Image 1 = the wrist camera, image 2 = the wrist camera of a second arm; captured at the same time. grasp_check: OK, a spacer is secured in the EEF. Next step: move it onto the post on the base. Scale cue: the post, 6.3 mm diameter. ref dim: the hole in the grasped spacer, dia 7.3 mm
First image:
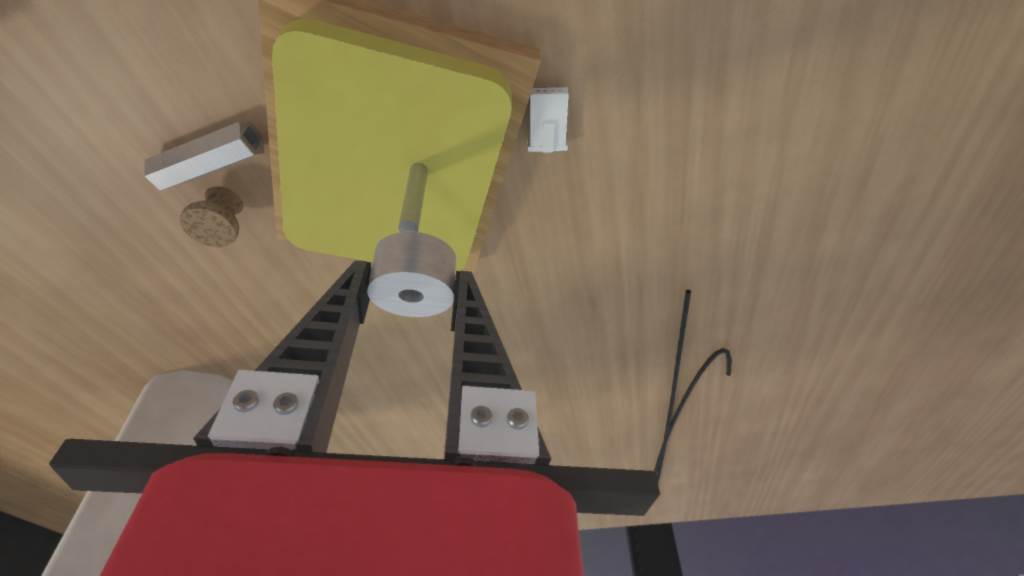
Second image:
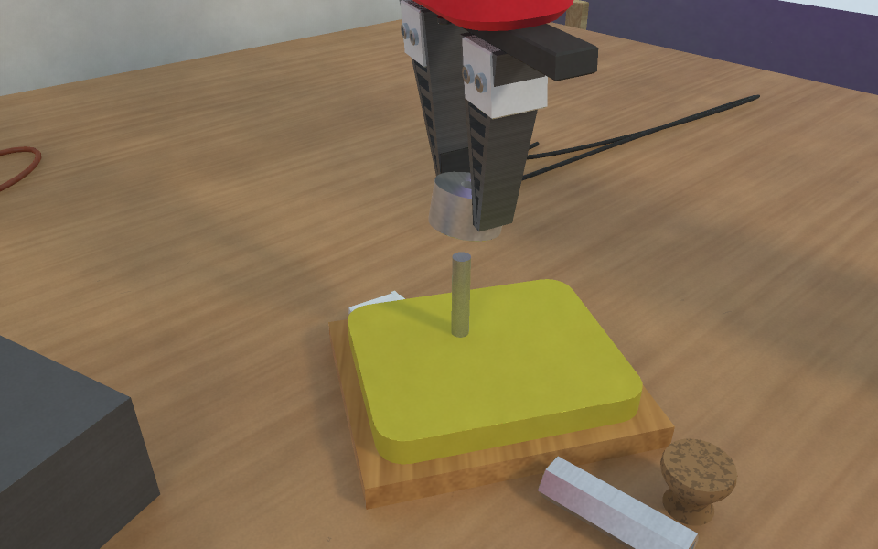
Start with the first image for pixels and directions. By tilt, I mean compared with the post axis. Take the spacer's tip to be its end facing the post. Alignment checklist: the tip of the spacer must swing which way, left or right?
right
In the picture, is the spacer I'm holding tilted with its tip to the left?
Yes
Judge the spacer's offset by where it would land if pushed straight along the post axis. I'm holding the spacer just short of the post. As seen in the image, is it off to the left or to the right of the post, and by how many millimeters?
To the right, 3.7 mm
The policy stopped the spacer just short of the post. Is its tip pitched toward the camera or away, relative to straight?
Its tip is pitched toward the camera.
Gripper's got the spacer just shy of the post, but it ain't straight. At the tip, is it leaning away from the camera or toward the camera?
Toward
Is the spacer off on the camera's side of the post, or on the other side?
the other side
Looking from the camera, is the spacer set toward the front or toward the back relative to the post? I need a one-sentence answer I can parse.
It is set toward the back.
